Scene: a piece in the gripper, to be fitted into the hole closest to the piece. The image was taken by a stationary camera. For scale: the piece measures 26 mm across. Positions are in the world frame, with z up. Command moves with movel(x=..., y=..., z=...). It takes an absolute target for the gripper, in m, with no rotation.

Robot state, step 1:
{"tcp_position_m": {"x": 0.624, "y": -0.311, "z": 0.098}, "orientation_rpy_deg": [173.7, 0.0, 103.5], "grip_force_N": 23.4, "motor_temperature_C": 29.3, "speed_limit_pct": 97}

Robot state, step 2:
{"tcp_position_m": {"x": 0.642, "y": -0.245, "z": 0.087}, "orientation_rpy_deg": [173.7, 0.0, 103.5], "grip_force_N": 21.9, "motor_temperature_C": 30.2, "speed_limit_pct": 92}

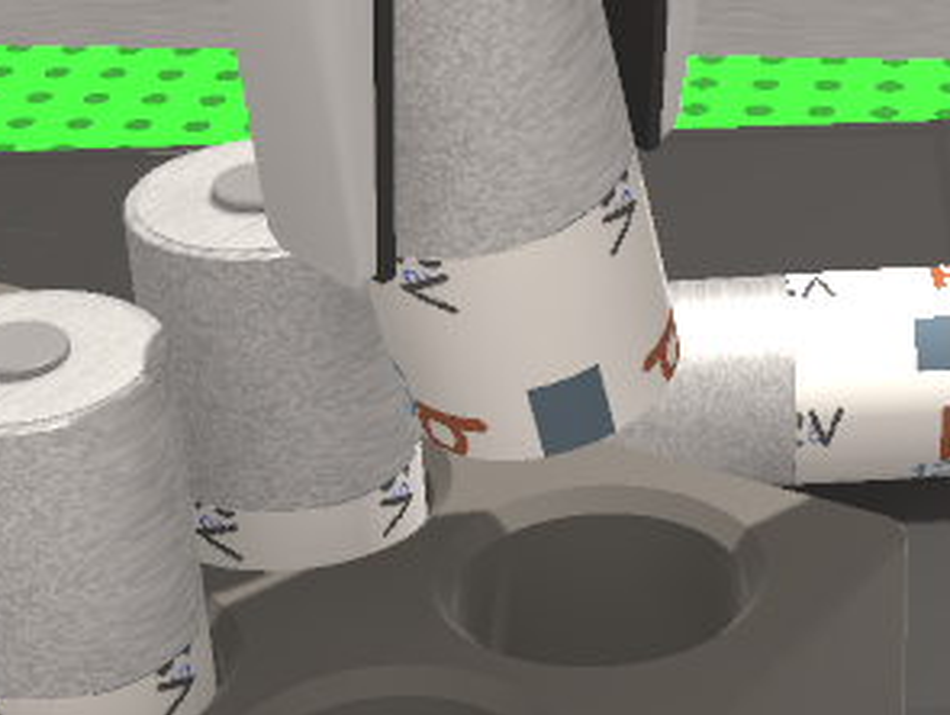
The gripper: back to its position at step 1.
movel(x=0.624, y=-0.311, z=0.098)

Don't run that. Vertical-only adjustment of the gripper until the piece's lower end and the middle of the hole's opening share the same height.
movel(x=0.642, y=-0.245, z=0.068)

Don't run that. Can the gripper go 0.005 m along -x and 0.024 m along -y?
movel(x=0.637, y=-0.269, z=0.087)
